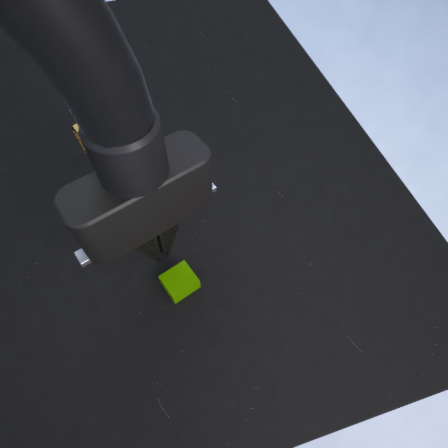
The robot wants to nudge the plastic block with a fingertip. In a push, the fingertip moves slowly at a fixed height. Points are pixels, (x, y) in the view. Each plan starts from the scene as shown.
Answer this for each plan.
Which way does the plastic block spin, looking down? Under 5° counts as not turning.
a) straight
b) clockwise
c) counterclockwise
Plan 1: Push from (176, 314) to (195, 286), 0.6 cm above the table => c
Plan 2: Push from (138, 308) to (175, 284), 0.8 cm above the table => a
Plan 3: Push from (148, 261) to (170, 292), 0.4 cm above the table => c
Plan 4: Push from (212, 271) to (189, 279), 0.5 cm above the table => a
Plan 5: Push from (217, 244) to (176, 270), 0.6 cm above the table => c
